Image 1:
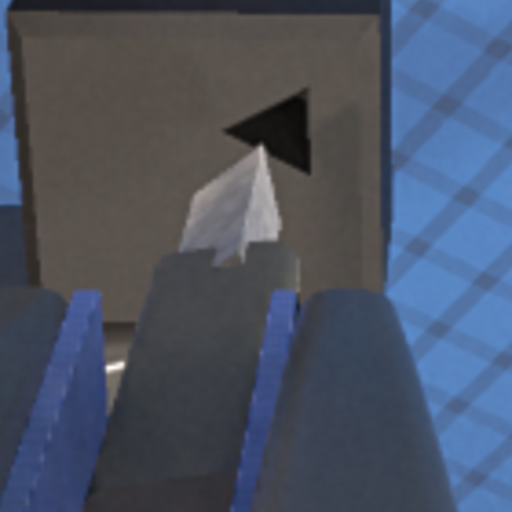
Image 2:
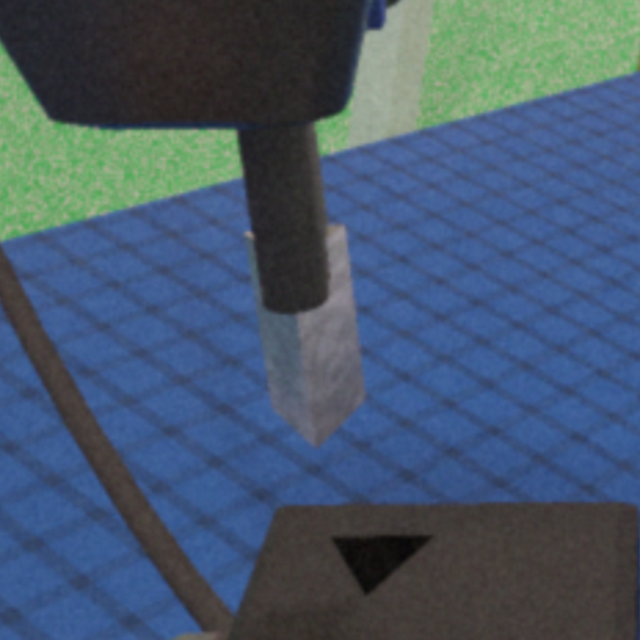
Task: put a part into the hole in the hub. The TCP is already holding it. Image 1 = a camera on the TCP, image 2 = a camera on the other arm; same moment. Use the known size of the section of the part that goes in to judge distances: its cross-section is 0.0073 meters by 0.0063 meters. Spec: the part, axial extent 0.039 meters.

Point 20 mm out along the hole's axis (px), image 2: (351, 349)
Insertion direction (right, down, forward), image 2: [0.01, 0.89, 0.46]
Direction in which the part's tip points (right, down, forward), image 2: [0.01, 0.89, 0.46]
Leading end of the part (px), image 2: (318, 420)
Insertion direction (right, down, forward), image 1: [-0.02, -0.36, 0.93]
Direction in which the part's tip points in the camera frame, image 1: [-0.02, -0.36, 0.93]
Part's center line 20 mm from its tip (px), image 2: (285, 187)
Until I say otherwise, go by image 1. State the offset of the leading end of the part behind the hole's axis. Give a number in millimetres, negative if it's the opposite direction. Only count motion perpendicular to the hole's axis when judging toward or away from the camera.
-2.6
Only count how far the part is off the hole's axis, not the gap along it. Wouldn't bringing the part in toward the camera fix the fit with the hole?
No
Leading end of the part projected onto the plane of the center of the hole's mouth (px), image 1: (265, 101)
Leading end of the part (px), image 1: (246, 185)
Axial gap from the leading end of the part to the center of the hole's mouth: 14.3 mm
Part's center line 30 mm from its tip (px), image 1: (192, 417)
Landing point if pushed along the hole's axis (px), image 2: (338, 565)
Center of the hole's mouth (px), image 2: (377, 555)
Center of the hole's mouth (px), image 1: (280, 131)
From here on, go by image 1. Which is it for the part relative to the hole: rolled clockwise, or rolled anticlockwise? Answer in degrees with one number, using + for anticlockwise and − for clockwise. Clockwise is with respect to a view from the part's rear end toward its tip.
+10
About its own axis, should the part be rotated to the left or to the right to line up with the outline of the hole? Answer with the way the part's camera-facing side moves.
Right
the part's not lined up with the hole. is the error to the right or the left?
to the left
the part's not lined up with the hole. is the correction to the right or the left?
to the right
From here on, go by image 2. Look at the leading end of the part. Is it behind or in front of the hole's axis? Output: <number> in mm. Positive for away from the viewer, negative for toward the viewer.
-0.4
